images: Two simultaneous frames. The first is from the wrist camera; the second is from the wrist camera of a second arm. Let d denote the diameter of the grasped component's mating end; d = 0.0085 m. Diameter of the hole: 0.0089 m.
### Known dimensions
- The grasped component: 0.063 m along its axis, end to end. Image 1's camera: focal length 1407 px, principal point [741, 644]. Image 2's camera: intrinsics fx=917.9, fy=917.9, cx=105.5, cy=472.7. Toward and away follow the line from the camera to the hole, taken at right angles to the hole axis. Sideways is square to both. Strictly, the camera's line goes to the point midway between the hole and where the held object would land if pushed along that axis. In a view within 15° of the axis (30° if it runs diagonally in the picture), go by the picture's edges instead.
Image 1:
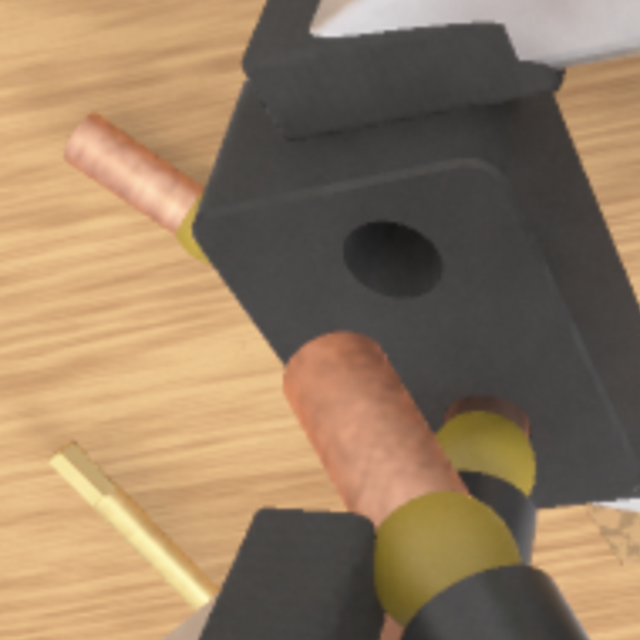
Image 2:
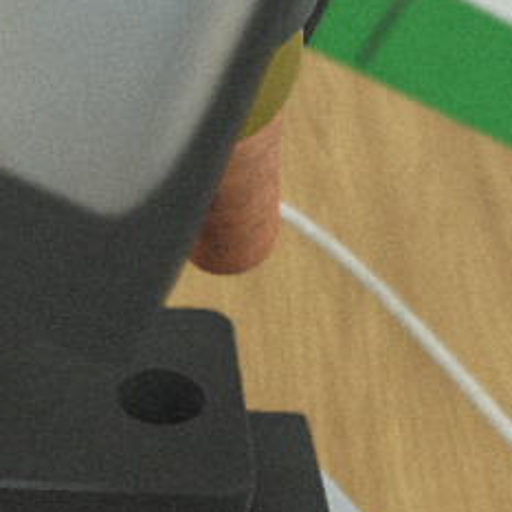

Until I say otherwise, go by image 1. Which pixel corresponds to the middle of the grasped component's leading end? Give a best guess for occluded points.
[332, 371]
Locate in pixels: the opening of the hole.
[393, 260]
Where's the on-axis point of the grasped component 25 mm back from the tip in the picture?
[464, 599]
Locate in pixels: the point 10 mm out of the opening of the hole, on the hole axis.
[374, 339]
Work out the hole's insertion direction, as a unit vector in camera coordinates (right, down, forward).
[0.03, -0.83, 0.56]
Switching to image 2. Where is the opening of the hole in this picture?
[160, 396]
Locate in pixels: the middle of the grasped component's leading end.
[228, 233]
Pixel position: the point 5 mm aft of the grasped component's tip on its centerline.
[226, 200]
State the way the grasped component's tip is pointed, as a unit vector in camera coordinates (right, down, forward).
[0.16, 0.28, 0.95]
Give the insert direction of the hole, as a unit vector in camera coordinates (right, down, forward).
[-0.03, 0.73, 0.69]
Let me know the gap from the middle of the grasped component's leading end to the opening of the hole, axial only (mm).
18.0 mm
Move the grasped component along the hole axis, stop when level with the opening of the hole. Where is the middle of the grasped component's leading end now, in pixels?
[205, 398]
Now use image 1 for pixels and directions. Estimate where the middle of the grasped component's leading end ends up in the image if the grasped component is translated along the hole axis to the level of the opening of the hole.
[371, 222]
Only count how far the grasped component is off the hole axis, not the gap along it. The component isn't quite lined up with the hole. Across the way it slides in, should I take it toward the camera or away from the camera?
away
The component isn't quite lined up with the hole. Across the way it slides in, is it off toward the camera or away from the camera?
toward
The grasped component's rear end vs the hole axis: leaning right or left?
right
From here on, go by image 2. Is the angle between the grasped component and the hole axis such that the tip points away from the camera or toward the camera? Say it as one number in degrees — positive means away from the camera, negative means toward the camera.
+31
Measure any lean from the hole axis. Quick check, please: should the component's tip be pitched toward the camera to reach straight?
Yes
